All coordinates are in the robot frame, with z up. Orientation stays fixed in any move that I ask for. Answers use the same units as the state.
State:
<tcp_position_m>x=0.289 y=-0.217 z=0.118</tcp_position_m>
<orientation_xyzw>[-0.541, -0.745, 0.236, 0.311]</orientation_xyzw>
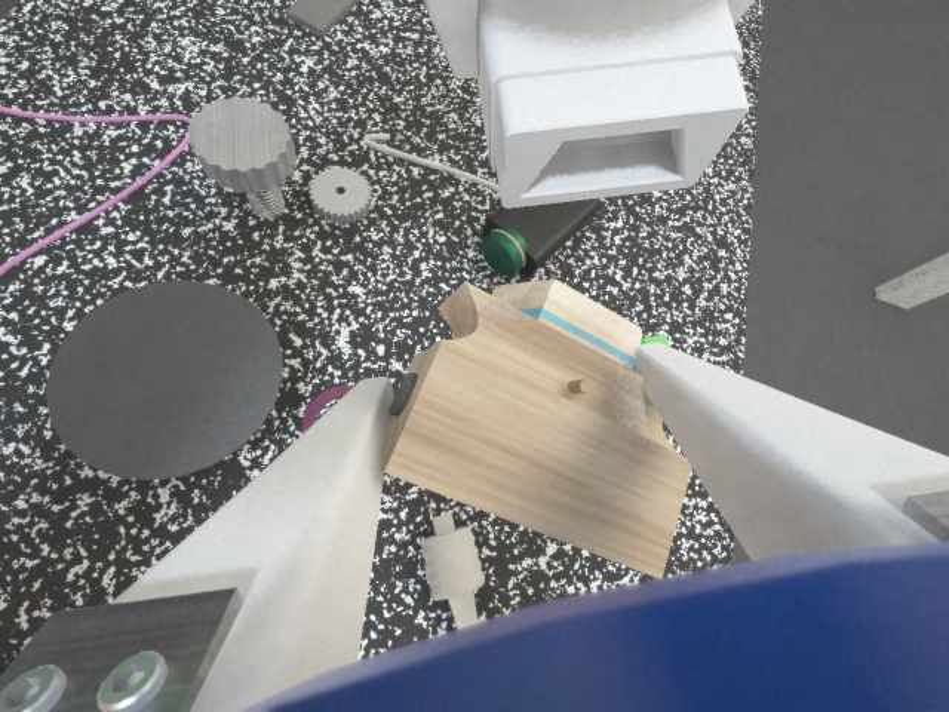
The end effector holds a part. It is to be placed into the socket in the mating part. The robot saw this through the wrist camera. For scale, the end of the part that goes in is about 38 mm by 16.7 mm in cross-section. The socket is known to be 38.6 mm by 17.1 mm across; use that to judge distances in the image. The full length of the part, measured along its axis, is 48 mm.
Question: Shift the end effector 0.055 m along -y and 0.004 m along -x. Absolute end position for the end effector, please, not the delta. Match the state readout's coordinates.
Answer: x=0.285 y=-0.272 z=0.118
